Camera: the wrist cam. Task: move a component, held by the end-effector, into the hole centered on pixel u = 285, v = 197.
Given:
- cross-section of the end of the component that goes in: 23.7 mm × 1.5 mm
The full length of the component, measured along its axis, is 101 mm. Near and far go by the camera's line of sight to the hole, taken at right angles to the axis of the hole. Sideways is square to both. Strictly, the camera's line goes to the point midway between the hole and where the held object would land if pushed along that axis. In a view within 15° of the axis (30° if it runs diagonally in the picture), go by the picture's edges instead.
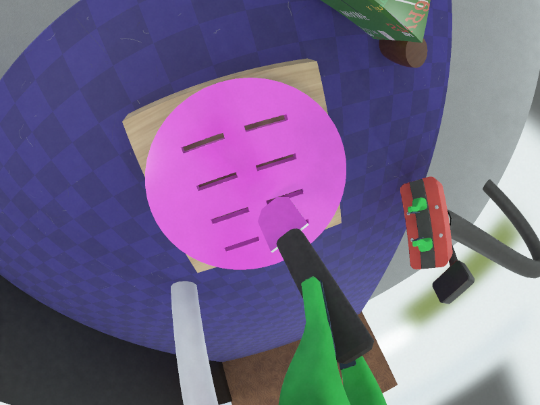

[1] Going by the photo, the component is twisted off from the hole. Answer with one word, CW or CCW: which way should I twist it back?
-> CW
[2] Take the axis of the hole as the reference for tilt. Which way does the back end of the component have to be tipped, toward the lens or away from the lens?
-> Toward the lens
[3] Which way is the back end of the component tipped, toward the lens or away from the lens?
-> Away from the lens
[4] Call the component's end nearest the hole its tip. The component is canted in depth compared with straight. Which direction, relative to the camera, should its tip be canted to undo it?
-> Away from the camera
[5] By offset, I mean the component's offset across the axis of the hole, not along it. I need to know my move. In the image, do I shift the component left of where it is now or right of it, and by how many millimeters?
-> Right of it, 11 mm
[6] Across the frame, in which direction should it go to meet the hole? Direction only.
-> right
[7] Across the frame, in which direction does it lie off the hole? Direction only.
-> left
